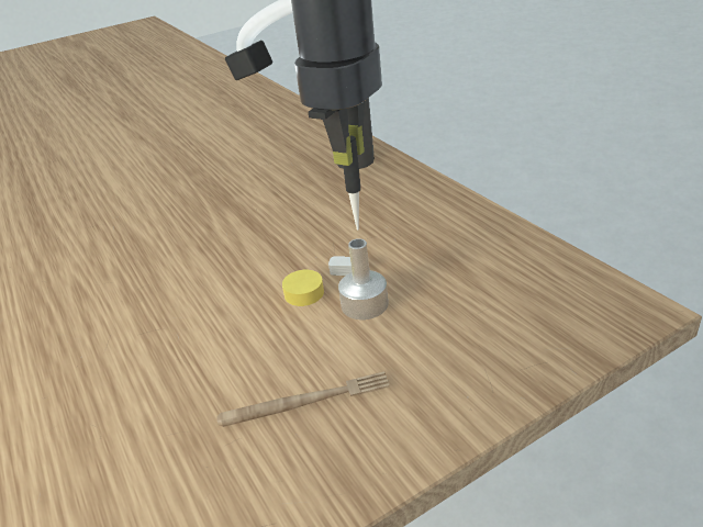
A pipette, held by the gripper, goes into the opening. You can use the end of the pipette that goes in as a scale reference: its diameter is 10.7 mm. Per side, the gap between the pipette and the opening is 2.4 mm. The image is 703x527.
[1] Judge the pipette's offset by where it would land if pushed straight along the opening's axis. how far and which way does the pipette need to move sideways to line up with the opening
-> 2 mm left
